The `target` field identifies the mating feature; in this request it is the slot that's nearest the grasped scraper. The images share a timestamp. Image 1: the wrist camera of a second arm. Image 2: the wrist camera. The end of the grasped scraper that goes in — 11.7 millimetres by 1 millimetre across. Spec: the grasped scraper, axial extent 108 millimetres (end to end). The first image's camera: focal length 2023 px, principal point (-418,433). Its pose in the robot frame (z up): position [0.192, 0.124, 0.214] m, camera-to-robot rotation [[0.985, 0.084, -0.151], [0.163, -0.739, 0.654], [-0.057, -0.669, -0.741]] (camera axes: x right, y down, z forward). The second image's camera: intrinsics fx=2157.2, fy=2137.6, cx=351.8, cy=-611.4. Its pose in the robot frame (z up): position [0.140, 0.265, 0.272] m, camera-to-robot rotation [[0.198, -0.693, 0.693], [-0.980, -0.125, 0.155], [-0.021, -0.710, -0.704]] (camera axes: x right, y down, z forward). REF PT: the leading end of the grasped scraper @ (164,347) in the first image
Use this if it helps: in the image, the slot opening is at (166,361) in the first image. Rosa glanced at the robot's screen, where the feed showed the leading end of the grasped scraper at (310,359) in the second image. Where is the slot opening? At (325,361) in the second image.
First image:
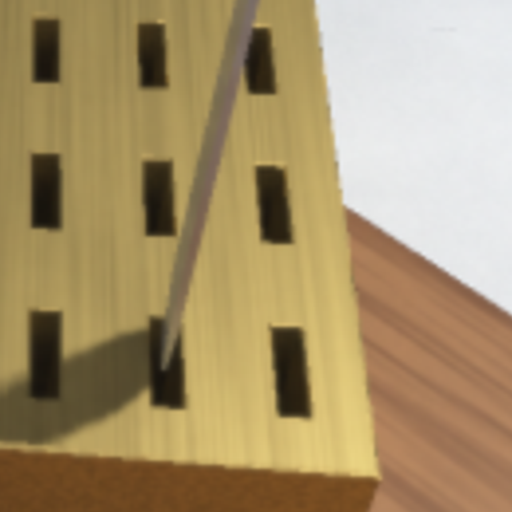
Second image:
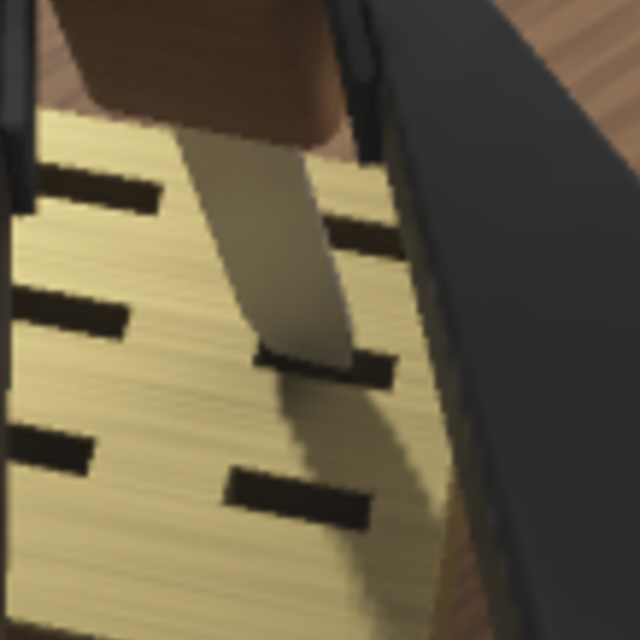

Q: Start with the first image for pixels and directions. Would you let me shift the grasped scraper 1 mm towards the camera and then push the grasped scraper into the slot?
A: No. Swing the grasped scraper's top 7 degrees towards the camera, pivoting on its tip. Roll it 5 degrees counterclockwise, as seen from its top. Then make that move, and push it straight in.
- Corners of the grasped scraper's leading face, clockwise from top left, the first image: (163,324), (167,325), (165,371), (160,370)
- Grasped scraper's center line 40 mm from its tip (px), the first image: (239,33)
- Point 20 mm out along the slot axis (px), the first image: (196,228)
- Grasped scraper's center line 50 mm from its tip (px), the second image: (223,103)
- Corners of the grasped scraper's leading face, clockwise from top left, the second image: (272,347), (350,365), (349,370), (270,352)
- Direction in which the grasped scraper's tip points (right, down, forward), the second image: [0.14, 0.74, 0.66]
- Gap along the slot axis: 1 mm
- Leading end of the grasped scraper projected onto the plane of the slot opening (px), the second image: (310,361)
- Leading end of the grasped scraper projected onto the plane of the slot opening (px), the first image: (163,352)

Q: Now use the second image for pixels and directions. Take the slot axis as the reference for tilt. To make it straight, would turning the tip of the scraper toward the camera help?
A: No

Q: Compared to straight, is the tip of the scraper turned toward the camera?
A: Yes
